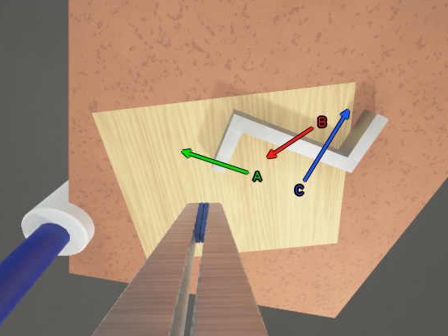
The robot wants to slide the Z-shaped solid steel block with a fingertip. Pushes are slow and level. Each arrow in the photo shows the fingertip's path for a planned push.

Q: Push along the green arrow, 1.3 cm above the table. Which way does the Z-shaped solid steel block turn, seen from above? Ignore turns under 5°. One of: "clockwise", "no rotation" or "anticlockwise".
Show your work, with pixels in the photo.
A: The push goes from (247, 172) to (183, 151).
In the photo, it goes mostly left.
The center of mass is at (293, 141).
The push's line passes below the center of mass.
Pushing left, below the center of mass, turns it clockwise.
Answer: clockwise
